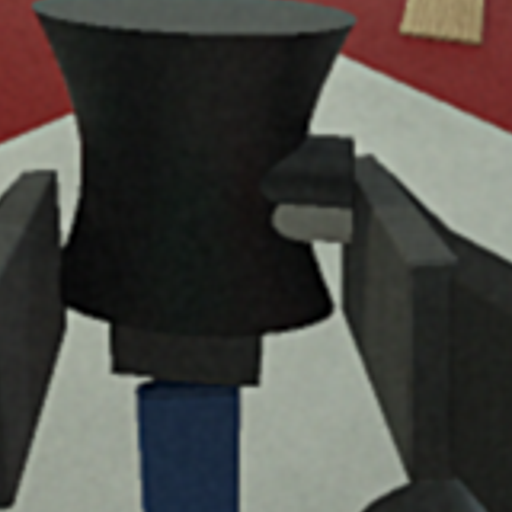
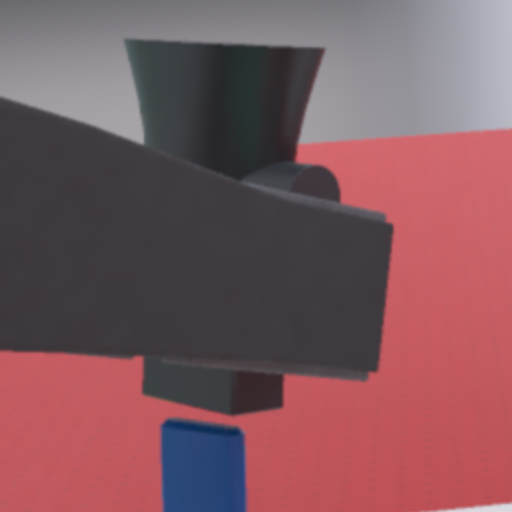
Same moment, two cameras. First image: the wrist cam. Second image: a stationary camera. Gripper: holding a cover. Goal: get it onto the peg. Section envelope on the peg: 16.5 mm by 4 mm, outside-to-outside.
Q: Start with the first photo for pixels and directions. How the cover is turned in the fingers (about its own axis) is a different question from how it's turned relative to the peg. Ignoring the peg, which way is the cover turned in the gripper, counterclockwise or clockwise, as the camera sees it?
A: It's turned clockwise in the gripper.

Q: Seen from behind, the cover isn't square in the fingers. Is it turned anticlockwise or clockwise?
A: clockwise

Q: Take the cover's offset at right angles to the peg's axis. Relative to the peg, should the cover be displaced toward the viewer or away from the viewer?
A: Toward the viewer

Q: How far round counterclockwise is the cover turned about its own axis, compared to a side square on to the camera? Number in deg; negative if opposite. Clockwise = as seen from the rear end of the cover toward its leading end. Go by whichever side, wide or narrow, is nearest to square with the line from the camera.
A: -8

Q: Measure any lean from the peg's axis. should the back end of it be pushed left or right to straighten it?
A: left

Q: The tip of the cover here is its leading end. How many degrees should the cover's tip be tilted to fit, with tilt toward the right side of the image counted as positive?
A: 2°

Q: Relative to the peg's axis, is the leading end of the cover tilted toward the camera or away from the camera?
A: toward

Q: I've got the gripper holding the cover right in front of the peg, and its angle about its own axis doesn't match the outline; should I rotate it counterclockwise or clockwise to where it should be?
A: Rotate it 9° counterclockwise.

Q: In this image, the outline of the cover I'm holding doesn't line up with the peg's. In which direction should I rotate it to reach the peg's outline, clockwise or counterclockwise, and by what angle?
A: Counterclockwise, 9°.

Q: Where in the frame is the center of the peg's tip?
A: [188, 383]

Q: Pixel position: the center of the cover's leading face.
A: [189, 358]

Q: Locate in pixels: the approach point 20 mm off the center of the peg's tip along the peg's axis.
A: [185, 277]

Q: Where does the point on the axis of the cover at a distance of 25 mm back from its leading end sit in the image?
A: [190, 218]

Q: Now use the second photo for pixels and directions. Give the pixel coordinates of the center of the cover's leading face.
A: [211, 402]

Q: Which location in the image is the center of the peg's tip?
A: [202, 422]

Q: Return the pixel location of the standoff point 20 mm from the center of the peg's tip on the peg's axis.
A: [198, 297]

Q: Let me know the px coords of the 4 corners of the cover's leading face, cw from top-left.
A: [139, 395], [192, 388], [285, 409], [232, 417]

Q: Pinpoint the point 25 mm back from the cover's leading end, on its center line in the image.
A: [216, 245]

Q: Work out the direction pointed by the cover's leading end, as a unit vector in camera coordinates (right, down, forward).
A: [-0.04, 1.00, 0.06]

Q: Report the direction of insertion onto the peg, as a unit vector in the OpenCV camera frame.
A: [0.01, 1.00, 0.09]

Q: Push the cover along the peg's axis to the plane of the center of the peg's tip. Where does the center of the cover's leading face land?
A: [212, 420]

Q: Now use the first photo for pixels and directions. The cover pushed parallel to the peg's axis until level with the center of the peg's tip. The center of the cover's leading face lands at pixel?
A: [189, 373]

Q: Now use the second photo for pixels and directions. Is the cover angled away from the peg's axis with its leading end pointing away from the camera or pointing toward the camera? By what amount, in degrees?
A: 1° toward
